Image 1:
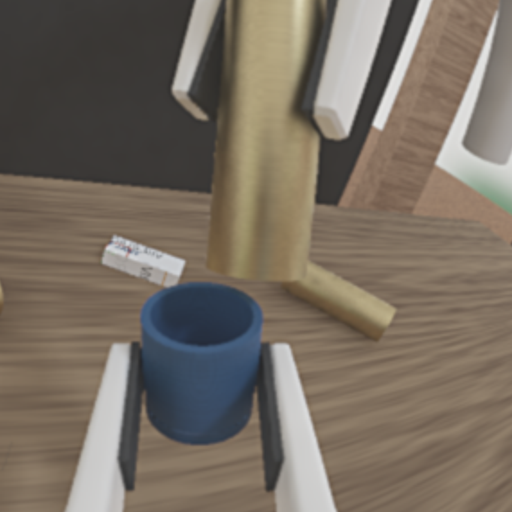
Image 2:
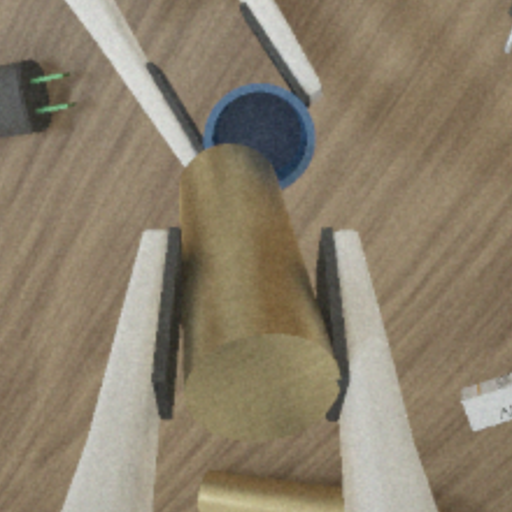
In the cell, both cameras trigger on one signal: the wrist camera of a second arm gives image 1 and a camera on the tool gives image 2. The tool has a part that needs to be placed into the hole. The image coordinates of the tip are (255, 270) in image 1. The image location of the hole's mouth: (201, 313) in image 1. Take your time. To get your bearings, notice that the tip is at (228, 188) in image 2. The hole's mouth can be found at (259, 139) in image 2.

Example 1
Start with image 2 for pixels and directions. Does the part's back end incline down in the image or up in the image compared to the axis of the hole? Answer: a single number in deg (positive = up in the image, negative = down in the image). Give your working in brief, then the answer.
Tip at (228, 188)
50 mm back along its center line: (250, 319)
If it were straight, that would be at (214, 232)
The difference has a component of 91.6 px down in the image
At about 5.71 px/mm, that's 91.6 / 5.71 = 16.0 mm
Its back end leans asin(16.0 / 50) = 19° that way, so its tip points up in the image
So: -19

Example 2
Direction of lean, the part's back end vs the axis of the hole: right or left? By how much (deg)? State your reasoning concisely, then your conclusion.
Tip at (228, 188)
50 mm back along its center line: (250, 319)
If it were straight, that would be at (214, 232)
The difference has a component of 36.2 px right
At about 6.06 px/mm, that's 36.2 / 6.06 = 6.0 mm
Its back end leans asin(6.0 / 50) = 7° that way, so its tip points left
So: Right, 7°

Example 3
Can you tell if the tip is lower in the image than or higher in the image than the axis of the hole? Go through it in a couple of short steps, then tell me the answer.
Tip at (228, 188), hole at (259, 139)
Gap along the axis ≈ 8.3 mm
Pushed straight in, it lands at (230, 183)
Its miss has a component of 44.9 px down in the image
Scale that way ≈ 3.99 px/mm
Offset = 44.9 / 3.99 = 11.3 mm
So: Lower

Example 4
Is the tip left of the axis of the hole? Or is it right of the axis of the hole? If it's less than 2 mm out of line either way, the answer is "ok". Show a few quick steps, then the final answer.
Tip at (228, 188), hole at (259, 139)
Gap along the axis ≈ 8.3 mm
Pushed straight in, it lands at (230, 183)
Its miss has a component of 29.6 px left
Scale that way ≈ 4.04 px/mm
Offset = 29.6 / 4.04 = 7.3 mm
So: Left

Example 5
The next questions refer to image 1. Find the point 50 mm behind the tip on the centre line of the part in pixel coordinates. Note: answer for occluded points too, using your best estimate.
(273, 53)

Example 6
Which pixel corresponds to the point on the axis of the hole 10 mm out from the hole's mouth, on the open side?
(202, 276)

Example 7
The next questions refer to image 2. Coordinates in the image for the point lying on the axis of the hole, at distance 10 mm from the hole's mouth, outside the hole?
(259, 142)

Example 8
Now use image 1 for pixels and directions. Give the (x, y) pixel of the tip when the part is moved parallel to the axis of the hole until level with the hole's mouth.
(253, 300)

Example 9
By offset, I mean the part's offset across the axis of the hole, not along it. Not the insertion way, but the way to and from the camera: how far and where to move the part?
6.6 mm closer to the camera

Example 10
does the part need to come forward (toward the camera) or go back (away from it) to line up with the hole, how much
forward, 6.6 mm
